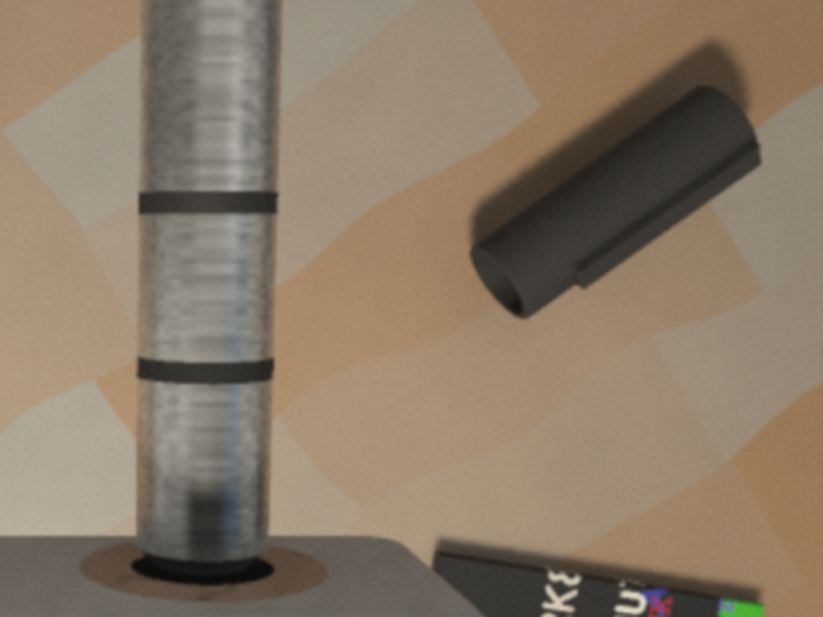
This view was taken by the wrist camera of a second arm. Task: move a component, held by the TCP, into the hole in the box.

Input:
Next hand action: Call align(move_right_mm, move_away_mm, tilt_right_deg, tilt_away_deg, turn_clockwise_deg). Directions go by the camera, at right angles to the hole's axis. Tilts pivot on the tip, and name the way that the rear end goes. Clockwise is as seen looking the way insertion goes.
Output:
align(0.1, -0.2, 0, 0, 0)
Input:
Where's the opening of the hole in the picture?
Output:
(202, 567)
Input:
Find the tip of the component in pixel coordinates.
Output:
(201, 563)
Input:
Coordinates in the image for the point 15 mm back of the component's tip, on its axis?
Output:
(206, 247)
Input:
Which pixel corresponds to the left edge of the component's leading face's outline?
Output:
(155, 562)
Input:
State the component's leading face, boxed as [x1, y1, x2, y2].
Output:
[155, 552, 247, 575]
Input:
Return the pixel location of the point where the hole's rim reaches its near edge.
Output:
(202, 586)
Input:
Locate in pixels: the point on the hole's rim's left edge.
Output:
(130, 565)
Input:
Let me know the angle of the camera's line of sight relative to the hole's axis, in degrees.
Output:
75
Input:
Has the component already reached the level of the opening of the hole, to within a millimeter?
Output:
yes
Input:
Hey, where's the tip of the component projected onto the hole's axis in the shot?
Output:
(202, 564)
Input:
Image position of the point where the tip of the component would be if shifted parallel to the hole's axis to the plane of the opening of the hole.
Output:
(201, 566)
